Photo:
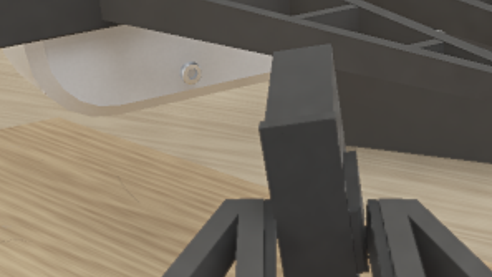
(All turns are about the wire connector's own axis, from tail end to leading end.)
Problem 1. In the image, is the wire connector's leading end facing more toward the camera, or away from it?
away
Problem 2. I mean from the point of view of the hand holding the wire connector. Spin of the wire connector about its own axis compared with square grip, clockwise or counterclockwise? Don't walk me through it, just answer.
counterclockwise
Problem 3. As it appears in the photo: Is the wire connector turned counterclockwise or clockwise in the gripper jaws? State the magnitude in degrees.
counterclockwise, 9.0 degrees
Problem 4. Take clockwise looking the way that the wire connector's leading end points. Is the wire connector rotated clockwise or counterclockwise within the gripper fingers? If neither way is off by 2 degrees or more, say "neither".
counterclockwise
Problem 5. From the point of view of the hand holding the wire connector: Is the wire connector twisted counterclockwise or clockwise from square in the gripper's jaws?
counterclockwise
